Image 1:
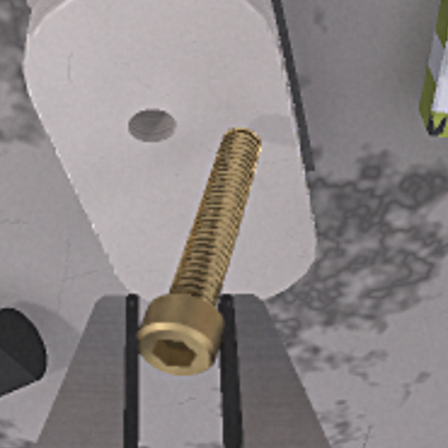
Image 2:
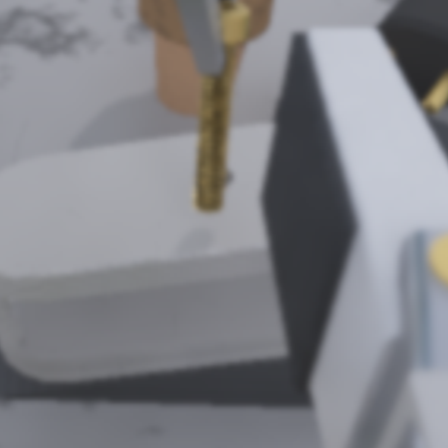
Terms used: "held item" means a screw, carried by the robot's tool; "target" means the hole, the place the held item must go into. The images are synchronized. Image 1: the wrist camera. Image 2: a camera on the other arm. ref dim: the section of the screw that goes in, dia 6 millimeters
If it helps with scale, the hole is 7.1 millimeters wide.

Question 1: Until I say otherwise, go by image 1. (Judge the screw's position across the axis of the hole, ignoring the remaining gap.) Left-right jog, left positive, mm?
12.8 mm
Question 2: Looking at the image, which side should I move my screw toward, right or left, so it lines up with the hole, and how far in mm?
Left, 12.8 mm
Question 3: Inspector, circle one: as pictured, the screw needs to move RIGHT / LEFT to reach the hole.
Left
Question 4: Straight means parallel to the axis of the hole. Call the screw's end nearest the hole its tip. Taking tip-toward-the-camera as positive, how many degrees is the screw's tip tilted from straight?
-10 degrees
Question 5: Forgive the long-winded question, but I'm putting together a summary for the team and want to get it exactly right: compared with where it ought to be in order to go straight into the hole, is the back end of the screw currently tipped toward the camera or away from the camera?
Toward
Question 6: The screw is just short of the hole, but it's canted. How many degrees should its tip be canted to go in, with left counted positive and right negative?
+15°
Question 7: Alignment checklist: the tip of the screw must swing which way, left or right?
left
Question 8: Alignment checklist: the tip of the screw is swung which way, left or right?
right
